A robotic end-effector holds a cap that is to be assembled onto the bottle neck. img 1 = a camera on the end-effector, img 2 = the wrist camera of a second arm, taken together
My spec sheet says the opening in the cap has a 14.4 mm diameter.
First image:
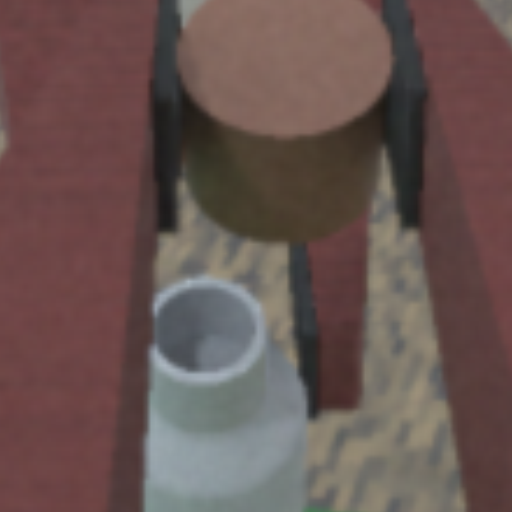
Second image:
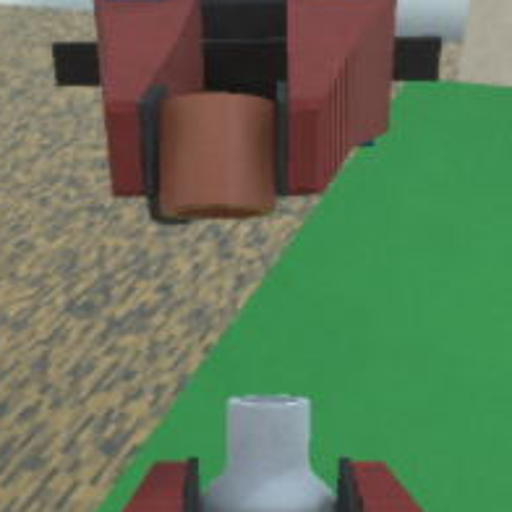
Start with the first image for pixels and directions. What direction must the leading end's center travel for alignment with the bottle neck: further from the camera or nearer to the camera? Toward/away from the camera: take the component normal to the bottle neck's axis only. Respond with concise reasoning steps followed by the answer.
The first image: leading end at (282, 165), bottle neck at (203, 328)
The second image: leading end at (218, 213), bottle neck at (268, 399)
Let g be the gap along the axis, d the offset away from the first image's camera, and s the offset to the right in the first image
s ≈ 8.2 mm
In the first image it looks 14.8 mm out along the axis: 0.54 g + 0.84 d - 0.04 s = 14.8
In the second image it looks 29.7 mm out along the axis: 0.99 g - 0.11 d = 29.7
Solving: g = 29.9 mm, d = -1.2 mm
Answer: further
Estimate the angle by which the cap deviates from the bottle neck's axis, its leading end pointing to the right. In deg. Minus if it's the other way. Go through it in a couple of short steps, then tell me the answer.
Leading end at (282, 165)
10 mm back along its center line: (283, 96)
If it were straight, that would be at (283, 95)
The difference has a component of 0.4 px to the right
At about 11.17 px/mm, that's 0.4 / 11.17 = 0.0 mm
Its rear end leans asin(0.0 / 10) = 0° that way
Answer: 0
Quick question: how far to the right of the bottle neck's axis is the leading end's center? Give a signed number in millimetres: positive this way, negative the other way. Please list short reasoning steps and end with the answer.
Leading end at (282, 165), bottle neck at (203, 328)
Gap along the axis ≈ 29.7 mm
Pushed straight on, it lands at (279, 337)
Its miss has a component of 75.8 px to the right
Scale that way ≈ 9.23 px/mm
Offset = 75.8 / 9.23 = 8.2 mm
Answer: 8.2
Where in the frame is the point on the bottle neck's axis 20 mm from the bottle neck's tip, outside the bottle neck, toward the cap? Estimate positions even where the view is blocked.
(198, 217)
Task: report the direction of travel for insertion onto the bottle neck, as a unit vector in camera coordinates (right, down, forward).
[0.01, 0.67, 0.74]
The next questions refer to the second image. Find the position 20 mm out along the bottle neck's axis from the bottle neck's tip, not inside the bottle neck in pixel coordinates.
(269, 275)
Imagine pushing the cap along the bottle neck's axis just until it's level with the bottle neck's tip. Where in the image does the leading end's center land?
(219, 398)
